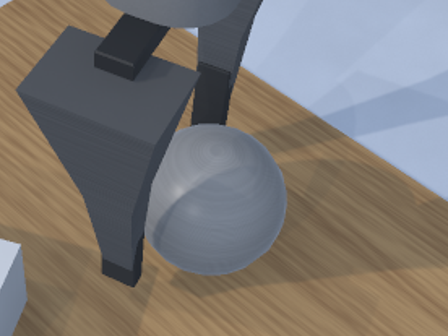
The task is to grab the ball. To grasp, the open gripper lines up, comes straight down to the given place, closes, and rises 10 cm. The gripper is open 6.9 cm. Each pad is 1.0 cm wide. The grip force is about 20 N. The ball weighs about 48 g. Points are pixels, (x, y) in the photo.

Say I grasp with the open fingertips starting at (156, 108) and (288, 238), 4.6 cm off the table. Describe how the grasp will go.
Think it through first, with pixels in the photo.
Way in: clear.
The fingers overlap it by 0.8 cm from their tips.
They meet a corner or a slope.
That's too steep for friction to hold.
Answer: It slips out of the fingers as they lift.
